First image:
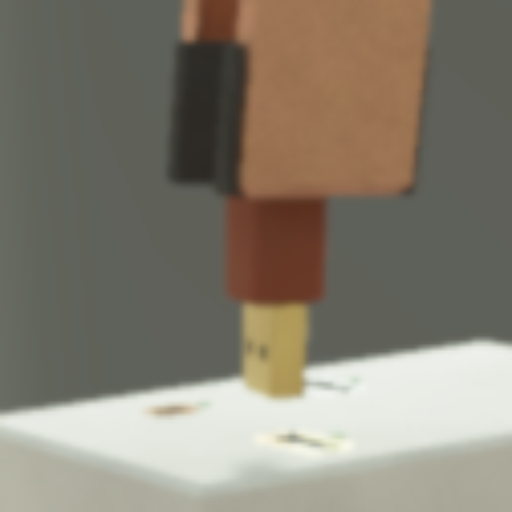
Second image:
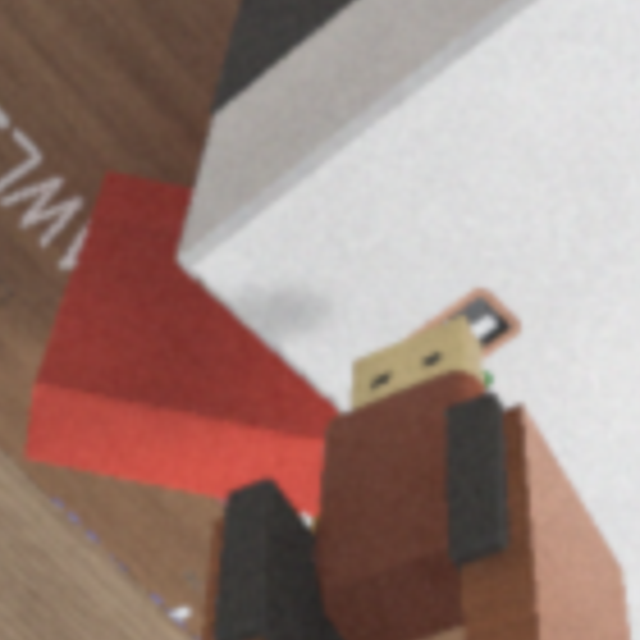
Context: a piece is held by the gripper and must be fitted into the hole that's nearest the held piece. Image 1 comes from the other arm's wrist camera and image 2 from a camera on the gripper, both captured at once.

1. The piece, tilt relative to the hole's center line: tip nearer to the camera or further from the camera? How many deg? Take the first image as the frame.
nearer, 1°

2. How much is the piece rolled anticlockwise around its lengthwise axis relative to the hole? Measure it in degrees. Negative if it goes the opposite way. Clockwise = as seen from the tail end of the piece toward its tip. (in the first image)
-15

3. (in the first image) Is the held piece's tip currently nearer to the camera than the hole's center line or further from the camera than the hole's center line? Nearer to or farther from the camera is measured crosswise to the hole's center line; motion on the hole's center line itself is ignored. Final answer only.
nearer

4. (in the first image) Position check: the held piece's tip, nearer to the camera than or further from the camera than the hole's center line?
nearer

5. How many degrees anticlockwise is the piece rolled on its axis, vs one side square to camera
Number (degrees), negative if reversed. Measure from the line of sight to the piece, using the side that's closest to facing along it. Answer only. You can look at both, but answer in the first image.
19

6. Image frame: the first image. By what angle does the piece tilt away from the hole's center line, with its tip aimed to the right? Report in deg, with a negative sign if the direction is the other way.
0
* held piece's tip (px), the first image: (273, 393)
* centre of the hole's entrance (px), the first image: (303, 442)
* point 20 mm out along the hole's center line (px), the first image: (305, 286)
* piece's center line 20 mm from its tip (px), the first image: (274, 234)
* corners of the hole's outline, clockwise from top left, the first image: (260, 438), (293, 433), (348, 446), (314, 452)
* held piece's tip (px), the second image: (417, 354)
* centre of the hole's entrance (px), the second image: (449, 344)
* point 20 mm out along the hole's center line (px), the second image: (446, 465)
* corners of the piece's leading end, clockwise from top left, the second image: (351, 359), (463, 313), (483, 349), (373, 393)
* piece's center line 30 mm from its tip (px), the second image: (412, 556)
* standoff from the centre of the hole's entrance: 7 mm
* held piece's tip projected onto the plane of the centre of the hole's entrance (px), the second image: (419, 314)
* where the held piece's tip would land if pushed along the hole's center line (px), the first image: (273, 447)

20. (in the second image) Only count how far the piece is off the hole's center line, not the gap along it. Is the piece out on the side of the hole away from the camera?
No

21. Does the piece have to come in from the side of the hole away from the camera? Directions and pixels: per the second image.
No
